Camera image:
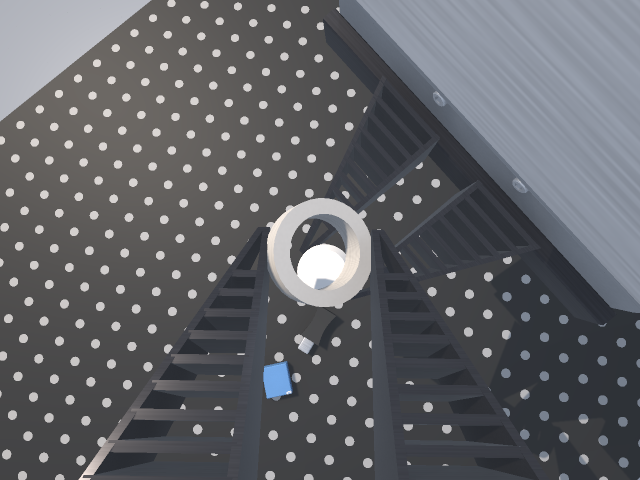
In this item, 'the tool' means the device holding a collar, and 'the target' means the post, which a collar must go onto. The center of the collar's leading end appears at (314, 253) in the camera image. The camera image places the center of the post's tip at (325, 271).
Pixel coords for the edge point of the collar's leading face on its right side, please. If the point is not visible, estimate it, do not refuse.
(358, 254)

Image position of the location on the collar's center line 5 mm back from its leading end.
(322, 252)

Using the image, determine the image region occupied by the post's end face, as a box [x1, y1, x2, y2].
[303, 249, 346, 293]

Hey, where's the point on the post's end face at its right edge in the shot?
(346, 271)

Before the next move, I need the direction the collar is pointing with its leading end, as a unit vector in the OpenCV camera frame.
[-0.39, 0.08, 0.92]

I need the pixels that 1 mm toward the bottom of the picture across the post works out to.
3.2

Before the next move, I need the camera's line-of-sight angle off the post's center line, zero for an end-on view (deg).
3°

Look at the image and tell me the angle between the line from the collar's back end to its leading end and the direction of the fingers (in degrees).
70°

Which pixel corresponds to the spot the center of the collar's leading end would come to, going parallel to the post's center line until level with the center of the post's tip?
(314, 259)

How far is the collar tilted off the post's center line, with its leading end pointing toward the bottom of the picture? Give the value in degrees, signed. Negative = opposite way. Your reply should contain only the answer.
-3

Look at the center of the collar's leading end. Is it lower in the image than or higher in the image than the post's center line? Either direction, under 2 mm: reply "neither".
higher

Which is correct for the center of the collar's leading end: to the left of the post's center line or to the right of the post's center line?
left
